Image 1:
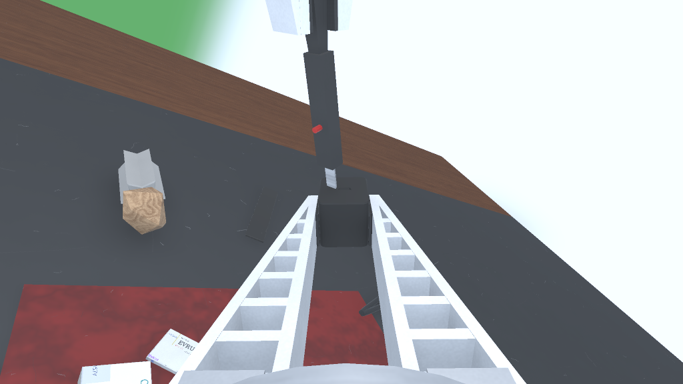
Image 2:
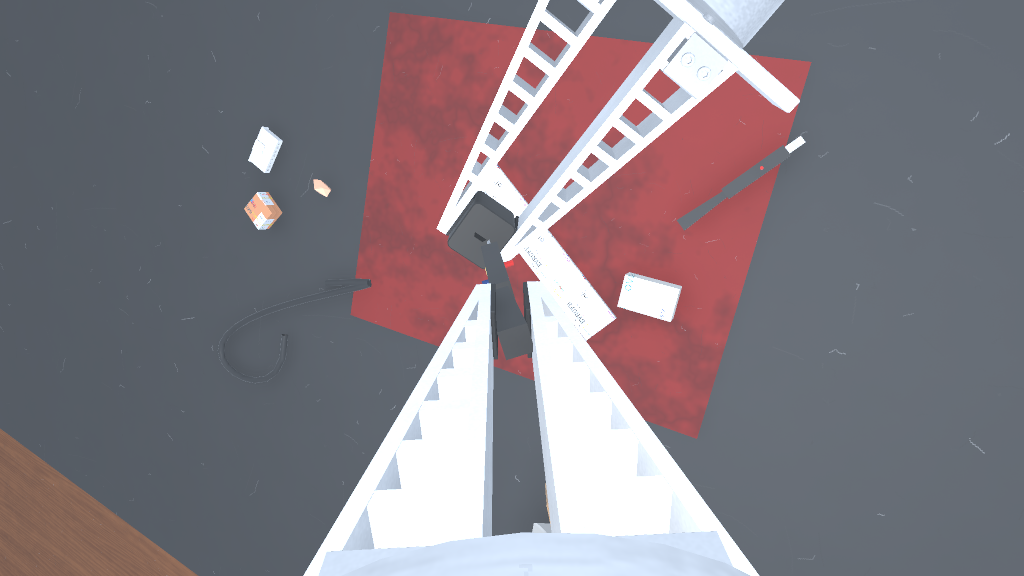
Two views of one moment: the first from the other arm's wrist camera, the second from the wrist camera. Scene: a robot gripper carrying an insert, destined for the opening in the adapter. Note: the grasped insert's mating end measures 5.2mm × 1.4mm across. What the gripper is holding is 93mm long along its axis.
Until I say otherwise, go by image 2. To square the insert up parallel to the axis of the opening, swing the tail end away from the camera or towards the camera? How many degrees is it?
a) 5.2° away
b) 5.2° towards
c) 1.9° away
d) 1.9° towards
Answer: c
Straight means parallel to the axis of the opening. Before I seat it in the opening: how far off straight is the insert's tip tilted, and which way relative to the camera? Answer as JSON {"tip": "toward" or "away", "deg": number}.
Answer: {"tip": "away", "deg": 1.9}
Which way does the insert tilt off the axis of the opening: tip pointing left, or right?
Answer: Left
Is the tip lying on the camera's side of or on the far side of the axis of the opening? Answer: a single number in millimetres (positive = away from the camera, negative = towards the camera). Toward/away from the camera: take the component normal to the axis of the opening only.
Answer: 3
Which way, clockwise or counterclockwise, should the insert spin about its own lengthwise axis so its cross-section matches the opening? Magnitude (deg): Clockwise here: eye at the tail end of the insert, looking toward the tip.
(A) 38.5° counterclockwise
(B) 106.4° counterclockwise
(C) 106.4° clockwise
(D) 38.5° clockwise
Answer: A
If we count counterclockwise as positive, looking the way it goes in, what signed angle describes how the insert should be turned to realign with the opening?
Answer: 38.5°
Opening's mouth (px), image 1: (344, 188)
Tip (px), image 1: (332, 186)
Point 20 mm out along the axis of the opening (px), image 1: (344, 146)
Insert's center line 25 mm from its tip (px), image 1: (327, 134)
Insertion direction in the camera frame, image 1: [0.01, 0.87, 0.49]
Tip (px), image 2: (489, 245)
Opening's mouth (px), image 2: (479, 237)
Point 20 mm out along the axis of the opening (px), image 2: (478, 252)
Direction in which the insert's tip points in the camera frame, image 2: [-0.12, -0.36, 0.93]
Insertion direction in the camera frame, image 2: [-0.02, -0.38, 0.92]
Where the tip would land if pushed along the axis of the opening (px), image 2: (489, 244)
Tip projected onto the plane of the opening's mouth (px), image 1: (332, 188)
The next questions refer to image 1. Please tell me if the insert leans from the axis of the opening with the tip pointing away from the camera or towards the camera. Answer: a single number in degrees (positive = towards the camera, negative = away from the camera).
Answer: -4.2
